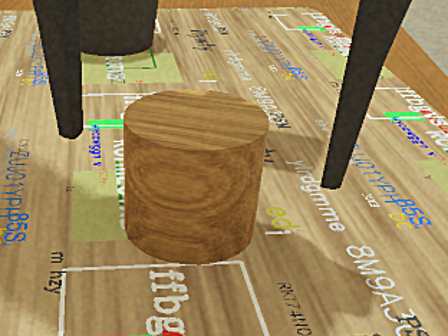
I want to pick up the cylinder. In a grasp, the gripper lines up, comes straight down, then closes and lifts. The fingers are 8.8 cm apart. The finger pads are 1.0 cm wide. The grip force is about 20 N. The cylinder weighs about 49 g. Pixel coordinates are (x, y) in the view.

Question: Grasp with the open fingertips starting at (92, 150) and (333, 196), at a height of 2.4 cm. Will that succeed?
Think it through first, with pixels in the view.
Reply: Way in: clear.
The fingers overlap it by 2.0 cm from their tips.
Width at the pads: 4.8 cm
Once gripped, the pads press on it head-on.
Weight: about 49 g
Center of mass: (192, 174), 0.0 cm horizontally from the middle of where it's gripped
The pads can hold that.
Answer: Yes.
